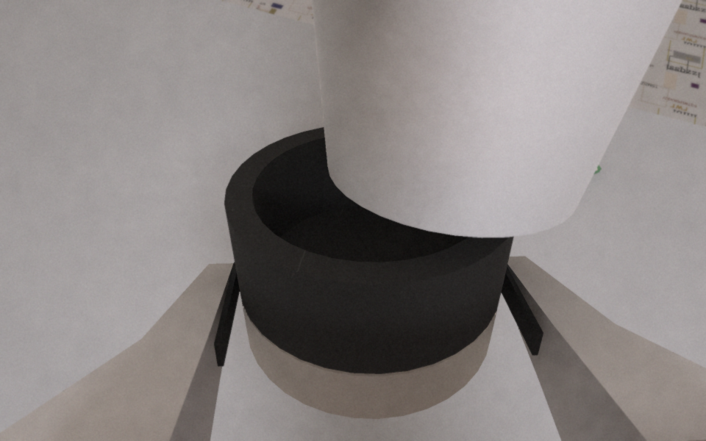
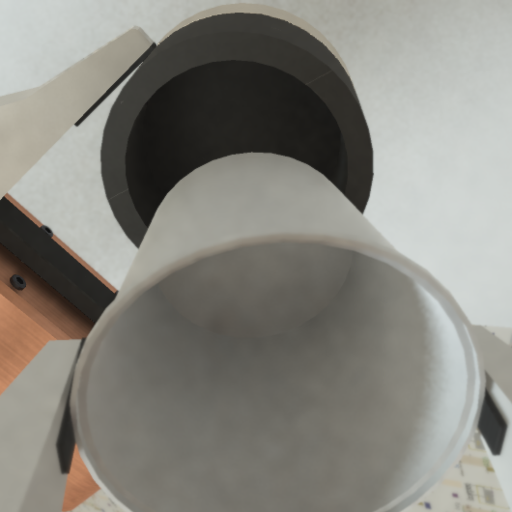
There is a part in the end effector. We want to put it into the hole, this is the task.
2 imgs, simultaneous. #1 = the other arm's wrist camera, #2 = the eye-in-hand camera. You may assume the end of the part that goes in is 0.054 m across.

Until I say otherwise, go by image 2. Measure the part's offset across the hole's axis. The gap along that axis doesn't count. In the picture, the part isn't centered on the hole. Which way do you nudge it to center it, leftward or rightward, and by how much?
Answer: Leftward, 6.7 mm
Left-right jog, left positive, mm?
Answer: 6.7 mm
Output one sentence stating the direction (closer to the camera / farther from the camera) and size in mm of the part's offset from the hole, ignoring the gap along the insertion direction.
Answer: The part is 17.4 mm farther from the camera.
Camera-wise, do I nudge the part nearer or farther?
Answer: nearer
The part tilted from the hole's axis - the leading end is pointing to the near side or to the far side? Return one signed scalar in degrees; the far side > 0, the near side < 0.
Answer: 1
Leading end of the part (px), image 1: (450, 171)
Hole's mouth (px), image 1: (371, 185)
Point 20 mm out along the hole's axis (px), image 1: (372, 108)
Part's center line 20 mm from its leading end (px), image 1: (466, 81)
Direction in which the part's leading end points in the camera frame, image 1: [-0.07, 0.86, 0.51]
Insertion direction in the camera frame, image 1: [0.00, 0.81, 0.59]
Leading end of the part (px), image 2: (252, 252)
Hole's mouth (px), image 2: (235, 174)
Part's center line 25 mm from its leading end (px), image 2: (260, 304)
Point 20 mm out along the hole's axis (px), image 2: (230, 206)
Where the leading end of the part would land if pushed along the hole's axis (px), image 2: (253, 238)
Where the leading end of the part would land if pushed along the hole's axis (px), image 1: (446, 202)
